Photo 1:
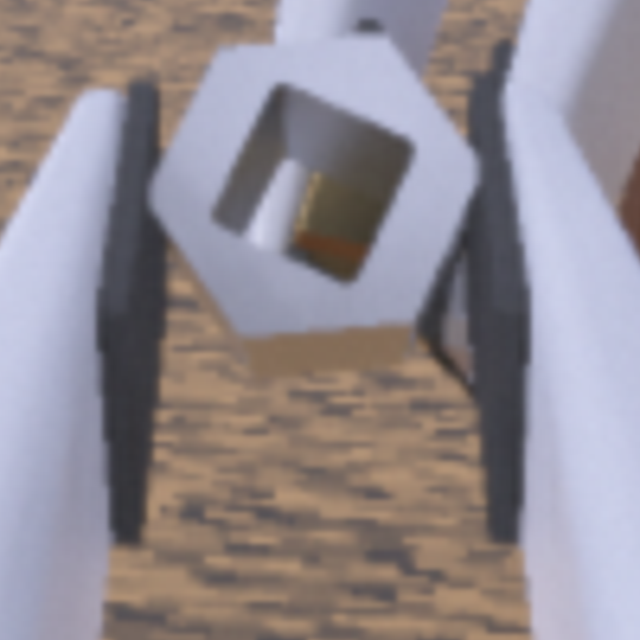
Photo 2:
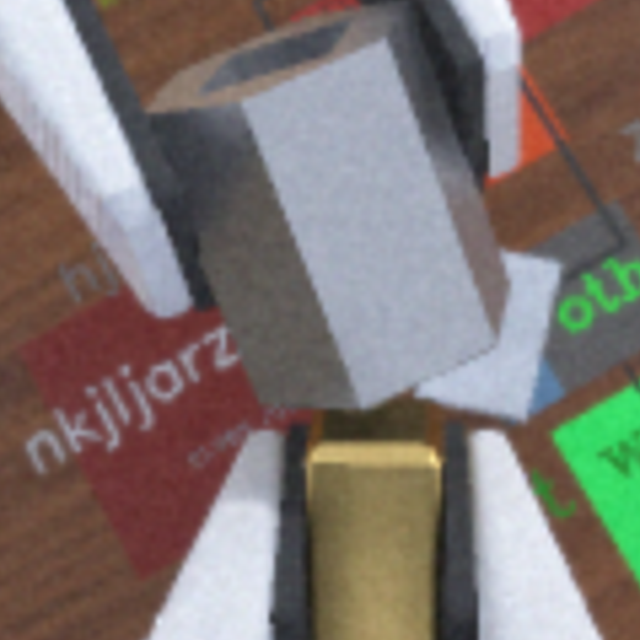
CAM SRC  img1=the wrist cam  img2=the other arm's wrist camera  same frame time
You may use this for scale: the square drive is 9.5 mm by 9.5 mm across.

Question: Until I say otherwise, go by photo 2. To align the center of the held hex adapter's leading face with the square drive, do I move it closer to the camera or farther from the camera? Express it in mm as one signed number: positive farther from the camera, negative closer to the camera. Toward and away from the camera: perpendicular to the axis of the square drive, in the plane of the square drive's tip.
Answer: -5.2

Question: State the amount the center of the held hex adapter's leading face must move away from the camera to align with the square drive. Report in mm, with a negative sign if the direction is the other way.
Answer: -5.2

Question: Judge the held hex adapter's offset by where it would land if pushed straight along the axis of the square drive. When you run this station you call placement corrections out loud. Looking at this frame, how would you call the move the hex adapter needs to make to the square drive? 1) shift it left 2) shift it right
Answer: 1

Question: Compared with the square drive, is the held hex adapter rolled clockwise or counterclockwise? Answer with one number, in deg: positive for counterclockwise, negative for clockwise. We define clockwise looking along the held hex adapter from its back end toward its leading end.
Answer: -8

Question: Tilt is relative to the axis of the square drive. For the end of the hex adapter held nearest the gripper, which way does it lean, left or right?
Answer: left

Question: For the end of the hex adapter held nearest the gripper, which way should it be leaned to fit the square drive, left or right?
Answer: right
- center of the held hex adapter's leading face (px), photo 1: [316, 247]
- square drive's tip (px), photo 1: [362, 193]
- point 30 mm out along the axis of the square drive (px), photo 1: [210, 51]
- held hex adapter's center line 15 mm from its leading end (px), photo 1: [315, 206]
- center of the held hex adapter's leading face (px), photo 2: [389, 347]
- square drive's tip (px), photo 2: [376, 420]
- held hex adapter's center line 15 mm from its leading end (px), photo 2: [317, 161]
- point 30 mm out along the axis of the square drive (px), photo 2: [376, 0]
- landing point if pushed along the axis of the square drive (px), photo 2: [389, 389]
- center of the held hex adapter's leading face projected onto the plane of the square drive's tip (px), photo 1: [332, 259]

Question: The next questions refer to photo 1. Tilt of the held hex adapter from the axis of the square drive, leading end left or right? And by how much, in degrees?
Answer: 19° left

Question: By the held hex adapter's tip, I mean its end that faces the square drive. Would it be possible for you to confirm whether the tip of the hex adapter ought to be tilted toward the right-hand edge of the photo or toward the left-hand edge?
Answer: It ought to be tilted toward the right-hand edge.
